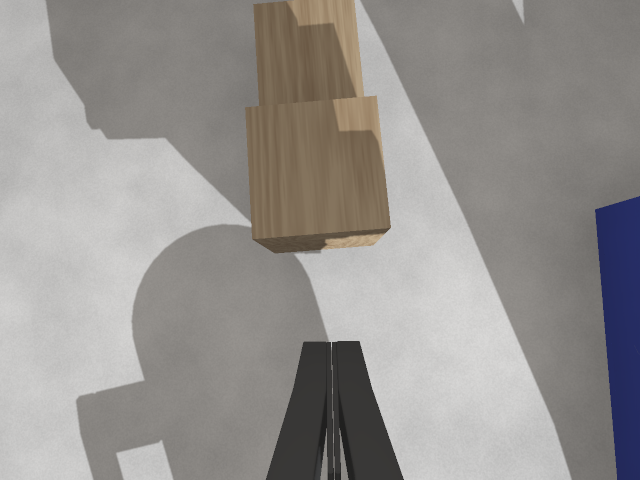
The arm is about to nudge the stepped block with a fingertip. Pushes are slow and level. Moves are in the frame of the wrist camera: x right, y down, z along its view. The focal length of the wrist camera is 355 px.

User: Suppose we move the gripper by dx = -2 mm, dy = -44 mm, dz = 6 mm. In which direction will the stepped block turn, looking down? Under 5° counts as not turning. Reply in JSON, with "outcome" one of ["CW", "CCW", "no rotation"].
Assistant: {"outcome": "no rotation"}

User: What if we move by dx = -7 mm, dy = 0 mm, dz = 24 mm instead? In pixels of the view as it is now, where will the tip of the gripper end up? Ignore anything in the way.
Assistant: (310, 336)

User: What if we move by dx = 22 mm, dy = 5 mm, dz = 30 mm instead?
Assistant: (383, 344)

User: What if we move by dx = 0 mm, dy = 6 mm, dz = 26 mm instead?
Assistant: (329, 352)

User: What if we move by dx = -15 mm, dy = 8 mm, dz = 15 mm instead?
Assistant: (289, 365)

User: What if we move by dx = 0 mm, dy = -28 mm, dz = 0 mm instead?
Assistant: (331, 270)
